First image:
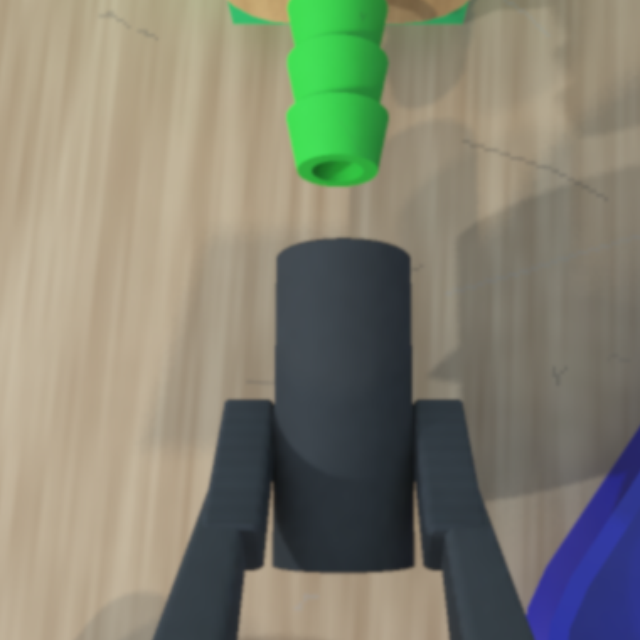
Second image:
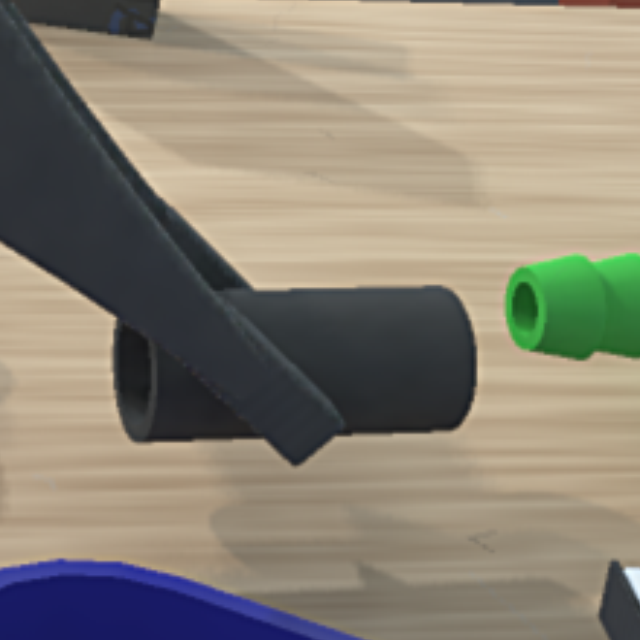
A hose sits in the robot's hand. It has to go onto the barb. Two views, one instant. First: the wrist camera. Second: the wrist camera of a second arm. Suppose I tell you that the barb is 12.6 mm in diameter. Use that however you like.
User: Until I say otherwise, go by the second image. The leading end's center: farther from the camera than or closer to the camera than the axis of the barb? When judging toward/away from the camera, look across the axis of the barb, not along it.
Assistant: farther
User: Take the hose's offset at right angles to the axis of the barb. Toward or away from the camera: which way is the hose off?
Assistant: Away from the camera
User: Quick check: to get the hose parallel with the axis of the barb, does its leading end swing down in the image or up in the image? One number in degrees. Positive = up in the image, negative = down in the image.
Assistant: 0
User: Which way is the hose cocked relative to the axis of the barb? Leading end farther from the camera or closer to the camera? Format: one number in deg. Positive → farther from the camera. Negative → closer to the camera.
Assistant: 0
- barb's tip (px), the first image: (337, 171)
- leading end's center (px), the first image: (343, 258)
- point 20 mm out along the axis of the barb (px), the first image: (337, 334)
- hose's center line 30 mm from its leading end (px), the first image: (343, 498)
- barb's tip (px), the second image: (524, 308)
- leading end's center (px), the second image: (445, 358)
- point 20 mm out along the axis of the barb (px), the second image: (363, 312)
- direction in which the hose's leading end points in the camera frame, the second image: [0.98, -0.01, 0.19]
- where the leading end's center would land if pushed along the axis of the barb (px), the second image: (516, 356)
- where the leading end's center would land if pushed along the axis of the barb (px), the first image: (343, 190)
